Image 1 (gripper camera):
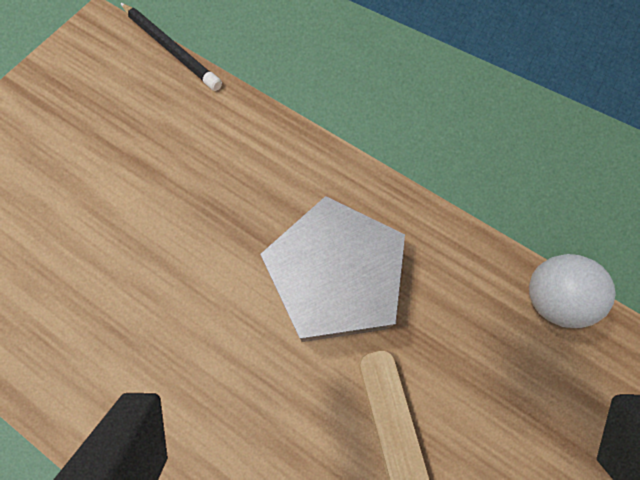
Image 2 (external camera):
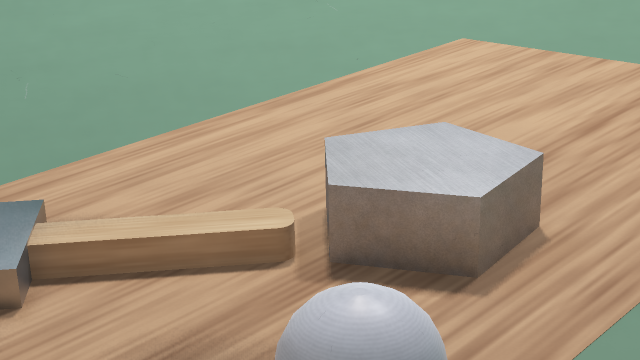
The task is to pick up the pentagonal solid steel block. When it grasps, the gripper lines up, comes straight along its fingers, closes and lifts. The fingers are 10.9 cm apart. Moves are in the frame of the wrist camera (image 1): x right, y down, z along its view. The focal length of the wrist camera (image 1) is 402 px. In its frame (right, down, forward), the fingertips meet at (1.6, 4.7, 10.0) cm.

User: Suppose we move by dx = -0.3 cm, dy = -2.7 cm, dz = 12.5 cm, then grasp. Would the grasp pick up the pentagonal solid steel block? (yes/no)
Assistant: yes

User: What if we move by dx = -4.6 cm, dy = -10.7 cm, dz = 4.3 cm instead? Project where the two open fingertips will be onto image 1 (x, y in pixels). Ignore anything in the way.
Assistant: (81, 68) and (389, 72)

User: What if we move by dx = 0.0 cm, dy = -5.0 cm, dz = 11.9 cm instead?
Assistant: (249, 232) and (449, 234)

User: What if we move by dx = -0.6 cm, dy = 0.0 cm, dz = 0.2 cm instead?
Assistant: (145, 425) and (577, 426)
